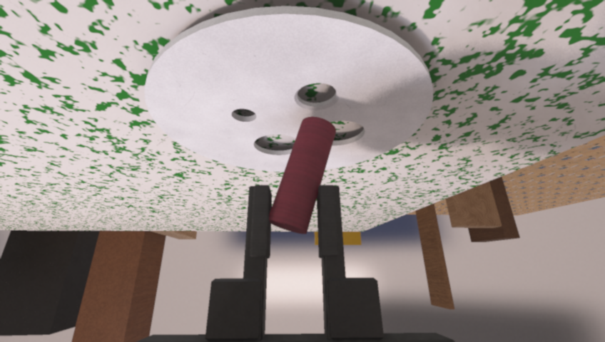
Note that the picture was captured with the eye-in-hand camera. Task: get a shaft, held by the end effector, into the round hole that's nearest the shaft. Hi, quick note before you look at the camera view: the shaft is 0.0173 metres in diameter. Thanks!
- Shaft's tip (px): (318, 127)
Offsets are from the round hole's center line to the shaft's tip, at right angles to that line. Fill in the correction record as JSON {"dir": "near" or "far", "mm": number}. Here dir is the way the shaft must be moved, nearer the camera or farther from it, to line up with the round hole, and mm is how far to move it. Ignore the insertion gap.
{"dir": "near", "mm": 6}
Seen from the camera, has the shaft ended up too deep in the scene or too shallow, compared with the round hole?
Too deep
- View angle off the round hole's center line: 55 degrees
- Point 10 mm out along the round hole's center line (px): (317, 115)
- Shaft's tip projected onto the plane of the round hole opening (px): (317, 105)
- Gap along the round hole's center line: 13 mm
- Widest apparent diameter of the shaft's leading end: 36 px
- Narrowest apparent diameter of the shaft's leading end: 18 px
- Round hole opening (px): (316, 97)
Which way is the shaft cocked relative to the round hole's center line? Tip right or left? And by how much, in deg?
Right, 17 degrees
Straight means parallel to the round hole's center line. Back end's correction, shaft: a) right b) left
a
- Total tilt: 18 degrees
